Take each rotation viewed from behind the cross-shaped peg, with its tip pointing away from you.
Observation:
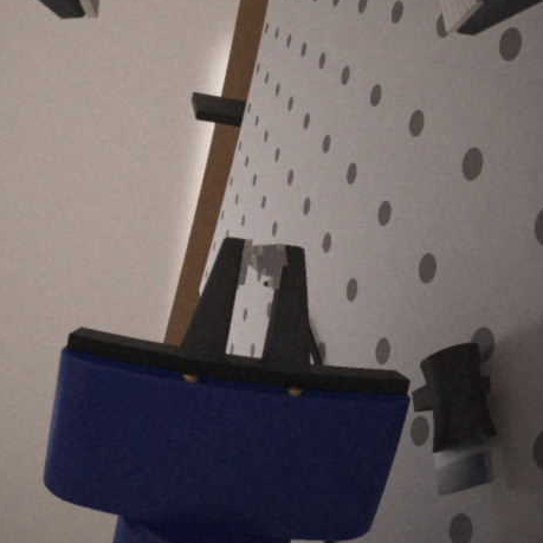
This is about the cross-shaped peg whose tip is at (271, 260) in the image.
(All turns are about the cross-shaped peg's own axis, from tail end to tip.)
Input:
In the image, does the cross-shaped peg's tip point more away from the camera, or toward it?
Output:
toward

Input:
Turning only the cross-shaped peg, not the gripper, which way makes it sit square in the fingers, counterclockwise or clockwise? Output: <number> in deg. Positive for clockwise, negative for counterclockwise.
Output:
-16
